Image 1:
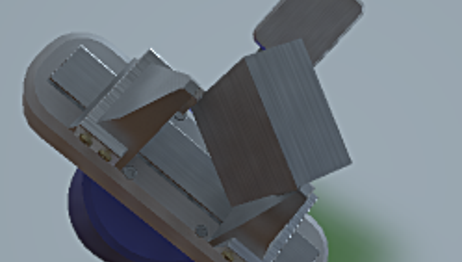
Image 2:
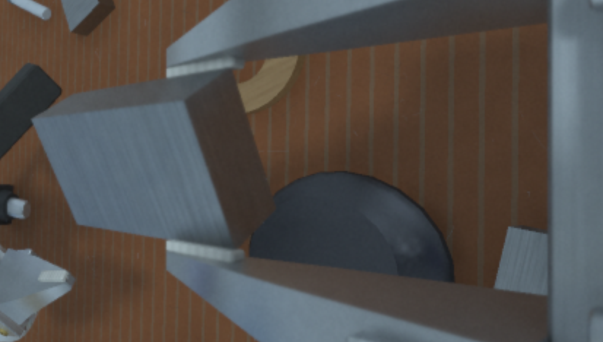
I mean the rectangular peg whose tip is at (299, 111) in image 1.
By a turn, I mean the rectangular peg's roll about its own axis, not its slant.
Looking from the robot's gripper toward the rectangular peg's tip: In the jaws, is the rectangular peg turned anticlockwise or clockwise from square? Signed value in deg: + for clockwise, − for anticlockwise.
-28
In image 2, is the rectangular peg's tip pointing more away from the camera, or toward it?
Away
